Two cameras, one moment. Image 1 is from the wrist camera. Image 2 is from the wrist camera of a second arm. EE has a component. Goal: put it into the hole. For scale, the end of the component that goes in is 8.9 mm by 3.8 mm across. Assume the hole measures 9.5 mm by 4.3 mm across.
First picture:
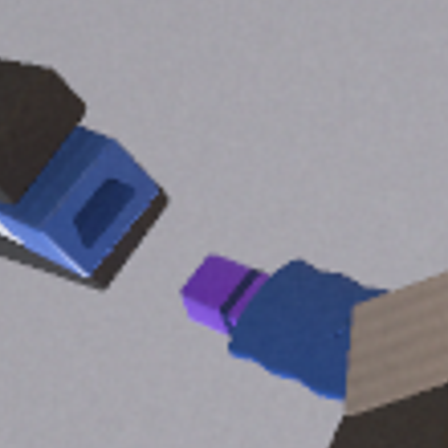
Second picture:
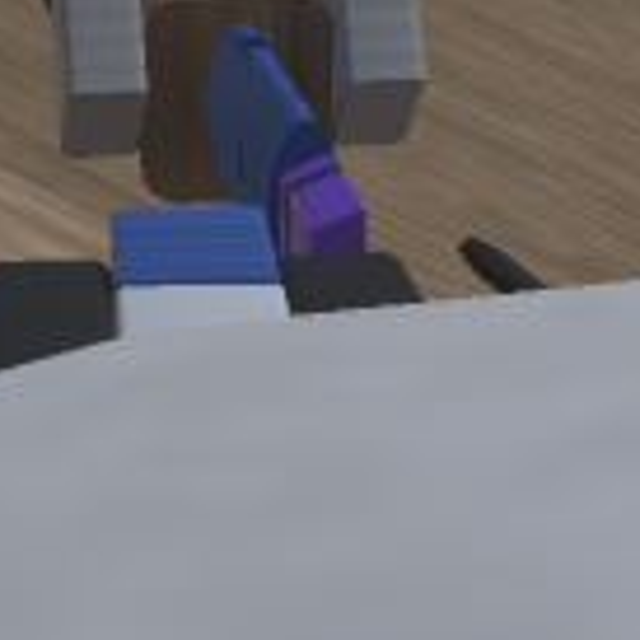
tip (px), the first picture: [203, 281]
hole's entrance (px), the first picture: [101, 209]
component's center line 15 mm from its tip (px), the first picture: [275, 310]
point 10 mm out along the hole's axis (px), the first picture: [148, 230]
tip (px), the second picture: [338, 274]
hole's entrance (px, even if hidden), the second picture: [186, 319]
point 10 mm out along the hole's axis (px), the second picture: [179, 270]
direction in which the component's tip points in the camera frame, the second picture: [0.02, 0.36, -0.93]
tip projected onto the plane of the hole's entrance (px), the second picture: [354, 324]
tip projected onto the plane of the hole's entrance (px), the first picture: [156, 259]

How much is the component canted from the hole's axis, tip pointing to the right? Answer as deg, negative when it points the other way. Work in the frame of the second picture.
4.1

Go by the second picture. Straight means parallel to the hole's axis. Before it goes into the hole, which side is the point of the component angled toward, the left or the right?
It's angled toward the right.

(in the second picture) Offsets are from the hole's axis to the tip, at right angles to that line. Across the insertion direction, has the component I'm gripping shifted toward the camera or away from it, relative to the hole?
It has shifted away from the camera.

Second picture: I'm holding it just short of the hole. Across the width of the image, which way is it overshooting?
To the right.

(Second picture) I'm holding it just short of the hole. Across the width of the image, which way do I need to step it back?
To the left.

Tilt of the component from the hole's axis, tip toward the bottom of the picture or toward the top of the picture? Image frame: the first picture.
down

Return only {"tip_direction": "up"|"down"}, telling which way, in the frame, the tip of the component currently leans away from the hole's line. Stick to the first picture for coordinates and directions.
{"tip_direction": "down"}

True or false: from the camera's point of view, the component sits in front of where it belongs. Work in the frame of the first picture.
False

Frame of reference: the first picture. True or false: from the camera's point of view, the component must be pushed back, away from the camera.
False
